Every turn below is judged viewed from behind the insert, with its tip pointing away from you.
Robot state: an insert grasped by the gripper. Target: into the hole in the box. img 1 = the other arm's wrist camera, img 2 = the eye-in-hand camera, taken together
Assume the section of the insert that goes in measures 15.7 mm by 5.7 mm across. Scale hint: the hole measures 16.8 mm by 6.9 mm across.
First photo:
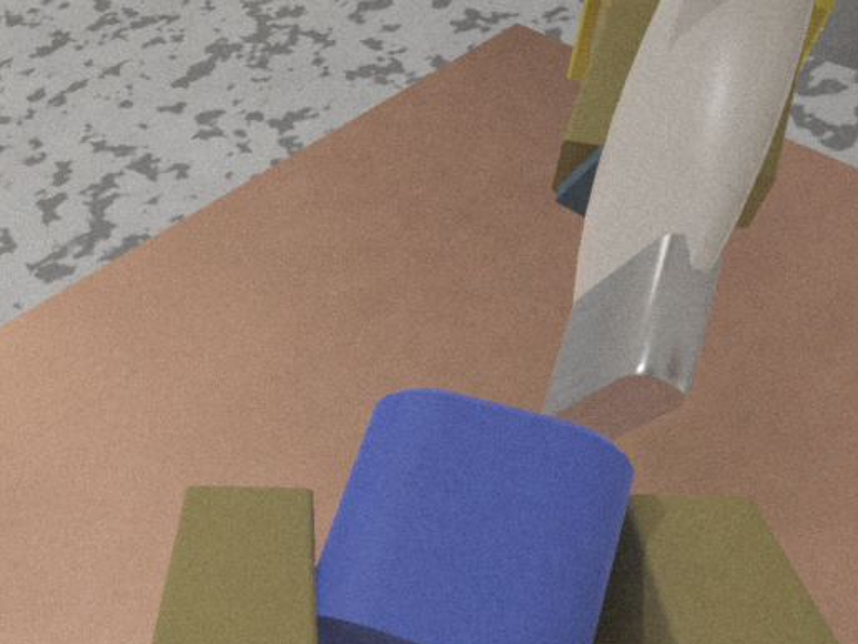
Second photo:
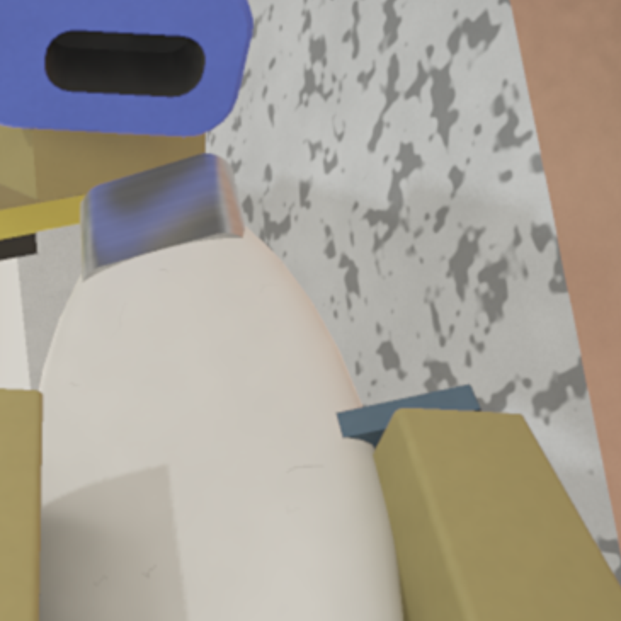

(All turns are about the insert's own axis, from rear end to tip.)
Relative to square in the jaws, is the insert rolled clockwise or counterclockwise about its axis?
counterclockwise

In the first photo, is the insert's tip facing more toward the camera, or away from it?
toward

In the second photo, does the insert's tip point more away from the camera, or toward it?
away
